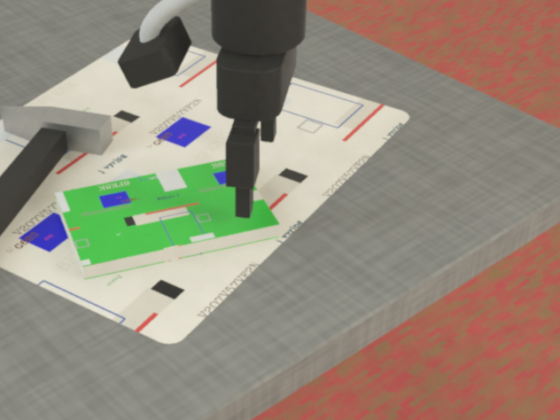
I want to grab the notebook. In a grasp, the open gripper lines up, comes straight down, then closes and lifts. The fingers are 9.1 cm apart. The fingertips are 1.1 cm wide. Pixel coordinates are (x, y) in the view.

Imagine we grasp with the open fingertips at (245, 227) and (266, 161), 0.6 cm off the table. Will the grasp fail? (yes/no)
yes
